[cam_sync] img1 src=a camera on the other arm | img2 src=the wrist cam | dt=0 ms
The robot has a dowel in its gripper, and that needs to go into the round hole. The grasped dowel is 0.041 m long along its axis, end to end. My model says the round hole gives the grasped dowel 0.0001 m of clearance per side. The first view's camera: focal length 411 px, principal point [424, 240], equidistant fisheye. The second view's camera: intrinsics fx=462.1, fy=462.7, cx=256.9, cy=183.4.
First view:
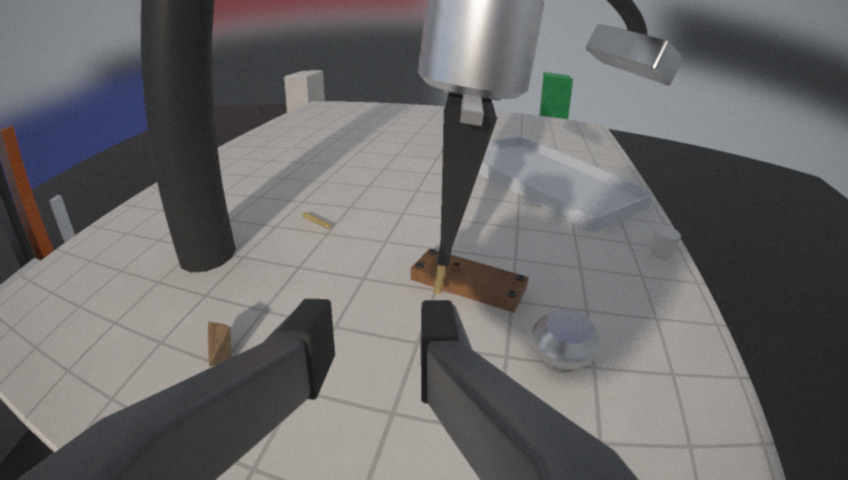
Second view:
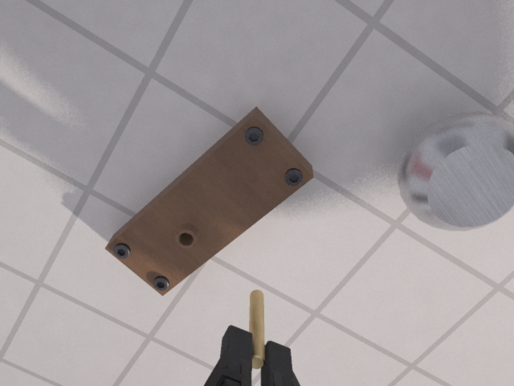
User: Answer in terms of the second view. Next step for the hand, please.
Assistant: Tilt the dowel's rear end 6° further from the camera, pivoting on its tip. Move the dowel 3.31 cm to the left and 2.08 cm nearer to the camera. Then push it straight in.
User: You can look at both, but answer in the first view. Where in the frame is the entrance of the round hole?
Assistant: [456, 264]
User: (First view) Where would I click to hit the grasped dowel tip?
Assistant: [437, 292]
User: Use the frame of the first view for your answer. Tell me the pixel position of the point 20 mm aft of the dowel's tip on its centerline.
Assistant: [441, 269]
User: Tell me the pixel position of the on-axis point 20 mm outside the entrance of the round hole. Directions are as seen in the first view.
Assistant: [457, 242]
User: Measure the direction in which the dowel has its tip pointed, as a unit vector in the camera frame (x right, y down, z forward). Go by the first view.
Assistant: [-0.12, 0.85, 0.52]
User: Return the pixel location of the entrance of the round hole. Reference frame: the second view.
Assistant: [186, 239]
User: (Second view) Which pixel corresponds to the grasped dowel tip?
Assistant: [256, 294]
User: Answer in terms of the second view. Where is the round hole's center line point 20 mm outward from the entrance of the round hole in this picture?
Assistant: [175, 268]
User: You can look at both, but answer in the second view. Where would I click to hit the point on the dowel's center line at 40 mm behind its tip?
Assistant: [256, 360]
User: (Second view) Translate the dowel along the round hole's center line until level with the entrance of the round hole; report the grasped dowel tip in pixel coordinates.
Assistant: [256, 294]
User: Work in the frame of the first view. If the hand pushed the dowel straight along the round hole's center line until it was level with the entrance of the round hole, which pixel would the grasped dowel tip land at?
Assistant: [437, 292]
